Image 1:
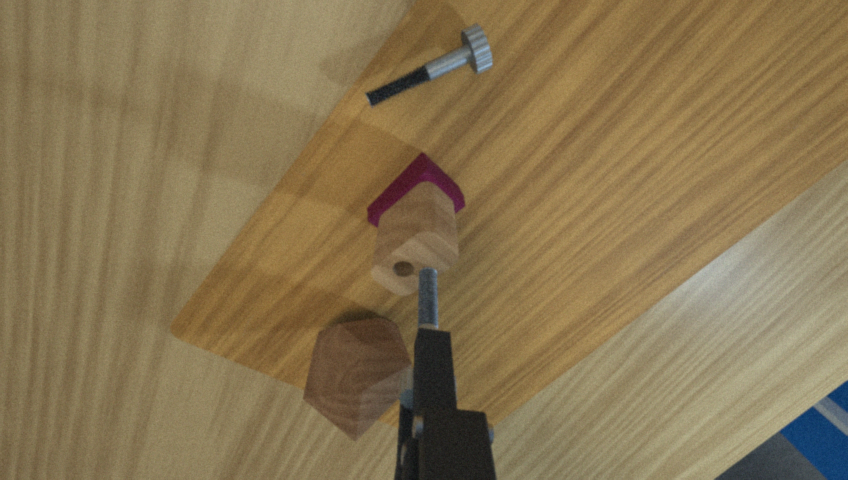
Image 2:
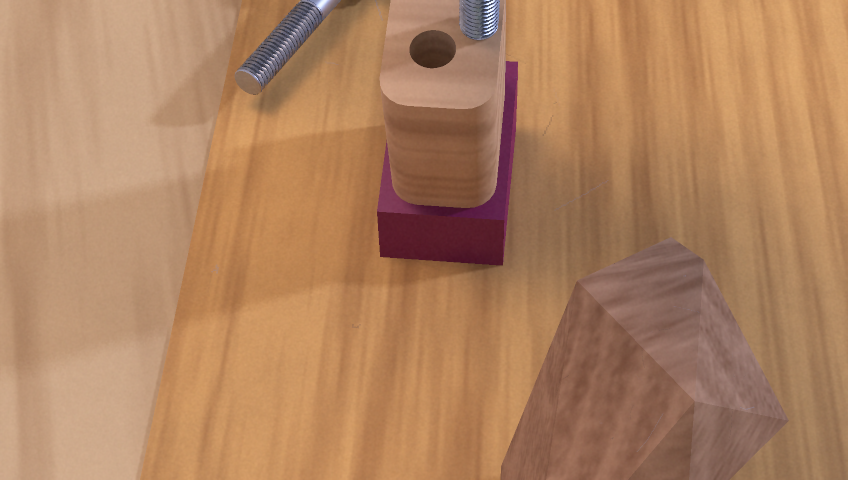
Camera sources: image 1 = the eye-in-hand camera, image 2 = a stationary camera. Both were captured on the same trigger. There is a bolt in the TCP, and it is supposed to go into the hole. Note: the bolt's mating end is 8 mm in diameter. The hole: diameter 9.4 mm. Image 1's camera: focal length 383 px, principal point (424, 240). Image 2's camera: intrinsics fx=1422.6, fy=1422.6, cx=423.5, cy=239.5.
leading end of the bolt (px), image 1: (427, 272)
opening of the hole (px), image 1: (403, 269)
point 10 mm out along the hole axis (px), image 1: (402, 286)
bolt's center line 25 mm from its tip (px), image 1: (427, 320)
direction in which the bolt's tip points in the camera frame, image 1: [0.01, -0.67, 0.74]
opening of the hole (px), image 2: (432, 49)
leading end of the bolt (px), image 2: (478, 25)
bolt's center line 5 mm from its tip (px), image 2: (479, 10)
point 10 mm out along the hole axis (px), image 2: (430, 18)
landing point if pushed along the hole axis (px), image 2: (478, 26)
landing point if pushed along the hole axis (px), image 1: (427, 272)
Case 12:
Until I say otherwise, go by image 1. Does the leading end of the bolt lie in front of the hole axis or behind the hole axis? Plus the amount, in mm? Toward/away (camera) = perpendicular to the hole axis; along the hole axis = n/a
behind, 1.5 mm
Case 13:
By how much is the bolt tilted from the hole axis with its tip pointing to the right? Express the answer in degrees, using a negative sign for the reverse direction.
0
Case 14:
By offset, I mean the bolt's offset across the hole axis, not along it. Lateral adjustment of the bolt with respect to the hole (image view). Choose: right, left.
Left
